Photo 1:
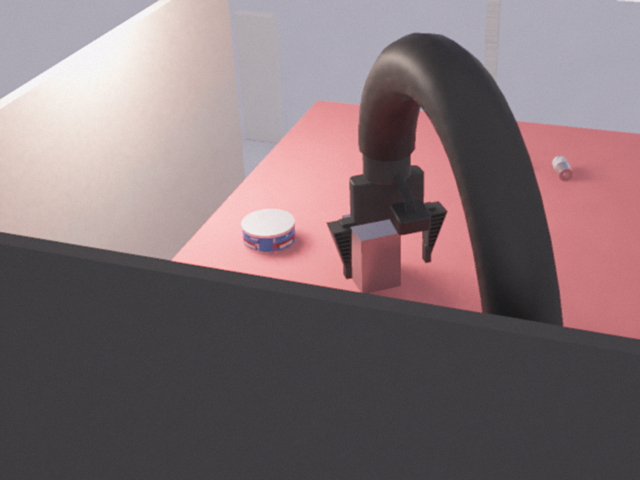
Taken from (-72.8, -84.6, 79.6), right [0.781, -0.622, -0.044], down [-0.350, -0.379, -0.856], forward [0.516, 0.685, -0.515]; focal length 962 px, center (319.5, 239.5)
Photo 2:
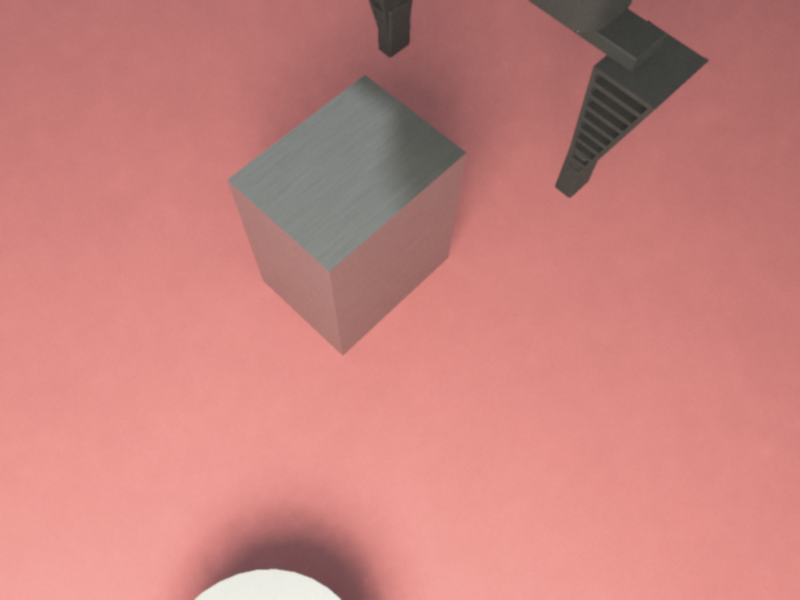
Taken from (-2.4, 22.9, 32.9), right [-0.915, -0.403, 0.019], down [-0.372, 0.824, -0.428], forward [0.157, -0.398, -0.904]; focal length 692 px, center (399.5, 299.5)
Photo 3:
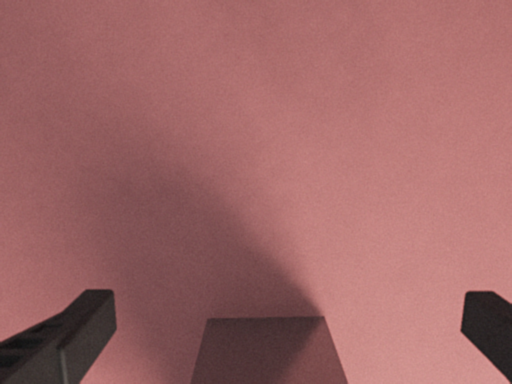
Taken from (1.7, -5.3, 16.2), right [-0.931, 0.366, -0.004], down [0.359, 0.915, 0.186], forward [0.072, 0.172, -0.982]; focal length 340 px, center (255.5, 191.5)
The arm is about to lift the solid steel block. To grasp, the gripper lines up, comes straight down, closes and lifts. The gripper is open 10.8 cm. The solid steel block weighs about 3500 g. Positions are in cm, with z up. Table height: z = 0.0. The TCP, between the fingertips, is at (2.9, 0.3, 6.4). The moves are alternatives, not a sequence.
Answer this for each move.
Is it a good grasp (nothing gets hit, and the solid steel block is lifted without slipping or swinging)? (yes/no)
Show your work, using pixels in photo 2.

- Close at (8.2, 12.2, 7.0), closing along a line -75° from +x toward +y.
Open fingertips: (229, 381) and (289, 158)
Their height above the table: 7.0 cm
Way in: a finger hits the solid steel block at (300, 127).
Answer: no

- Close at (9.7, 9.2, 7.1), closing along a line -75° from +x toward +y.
Open fingertips: (234, 302) and (291, 100)
Their height above the table: 7.1 cm
Way in: clear.
The fingers overlap it by 2.1 cm from their tips.
They meet a corner or a slope.
That's too steep for friction to hold.
Answer: no
